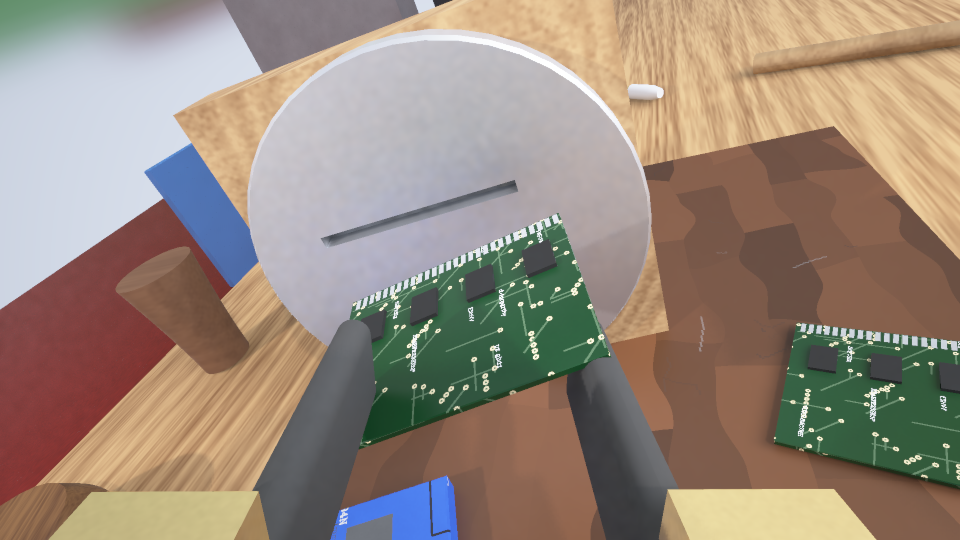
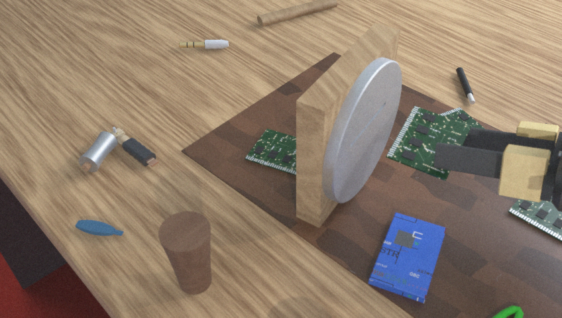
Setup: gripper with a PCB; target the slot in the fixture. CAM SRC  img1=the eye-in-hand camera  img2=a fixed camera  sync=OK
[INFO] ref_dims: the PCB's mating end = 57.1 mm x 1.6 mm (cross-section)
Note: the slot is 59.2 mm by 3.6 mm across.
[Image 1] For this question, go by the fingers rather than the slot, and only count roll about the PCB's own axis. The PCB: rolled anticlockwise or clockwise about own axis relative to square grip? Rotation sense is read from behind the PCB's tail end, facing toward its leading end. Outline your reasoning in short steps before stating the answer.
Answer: Across its leading end, its midline runs from (357, 303) to (556, 216)
Square in the fingers, that would run from (339, 265) to (563, 258)
So it's rolled about 26° anticlockwise
=> Anticlockwise

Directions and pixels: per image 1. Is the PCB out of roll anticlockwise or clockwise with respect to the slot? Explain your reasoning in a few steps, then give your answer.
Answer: Across its leading end, its midline runs from (357, 303) to (556, 216)
Matched to the slot, that would run from (350, 293) to (560, 228)
So it's rolled about 7° anticlockwise
=> Anticlockwise

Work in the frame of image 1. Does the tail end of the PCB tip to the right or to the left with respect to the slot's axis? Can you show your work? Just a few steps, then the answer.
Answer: Leading end at (452, 261)
30 mm back along its center line: (453, 349)
If it were straight, that would be at (441, 344)
The difference has a component of 13.2 px to the right
At about 5.01 px/mm, that's 13.2 / 5.01 = 2.6 mm
Its tail end leans asin(2.6 / 30) = 5° that way, so its leading end points to the left
=> Right
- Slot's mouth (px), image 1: (416, 215)
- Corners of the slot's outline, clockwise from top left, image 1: (320, 238), (514, 179), (518, 191), (326, 248)
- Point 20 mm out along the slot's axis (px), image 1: (405, 253)
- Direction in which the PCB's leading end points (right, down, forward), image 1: [-0.06, -0.59, 0.80]
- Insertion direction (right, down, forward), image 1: [0.03, -0.56, 0.83]
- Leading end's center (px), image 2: (400, 130)
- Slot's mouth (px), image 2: (368, 123)
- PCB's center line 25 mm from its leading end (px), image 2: (432, 142)
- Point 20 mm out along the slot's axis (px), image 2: (393, 132)
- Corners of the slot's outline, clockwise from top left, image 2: (385, 101), (385, 104), (350, 147), (350, 144)
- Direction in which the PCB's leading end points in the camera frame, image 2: [-0.87, -0.37, 0.32]
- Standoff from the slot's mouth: 21.7 mm
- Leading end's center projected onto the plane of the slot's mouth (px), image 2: (374, 120)
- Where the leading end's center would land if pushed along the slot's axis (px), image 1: (457, 219)

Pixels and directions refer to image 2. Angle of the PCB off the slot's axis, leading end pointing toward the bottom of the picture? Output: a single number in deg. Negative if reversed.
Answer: 0

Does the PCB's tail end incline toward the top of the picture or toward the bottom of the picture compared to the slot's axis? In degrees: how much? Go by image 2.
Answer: 0°
